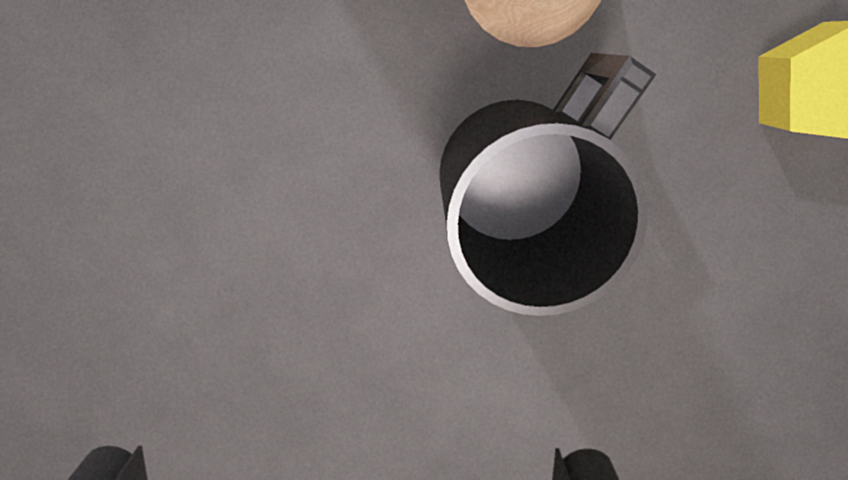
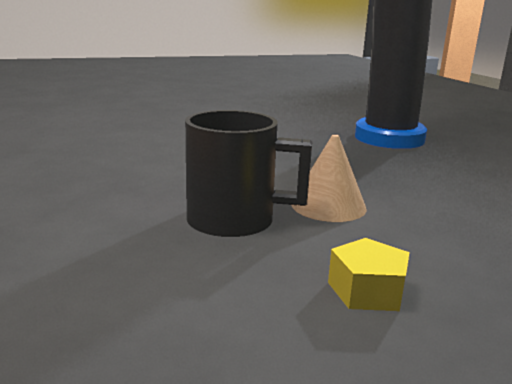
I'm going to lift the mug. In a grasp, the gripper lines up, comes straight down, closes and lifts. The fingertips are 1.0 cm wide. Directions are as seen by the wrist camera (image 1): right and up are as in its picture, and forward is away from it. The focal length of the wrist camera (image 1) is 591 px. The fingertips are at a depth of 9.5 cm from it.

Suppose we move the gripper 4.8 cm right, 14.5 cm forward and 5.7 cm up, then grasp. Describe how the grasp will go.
A finger hits the mug on the way in.
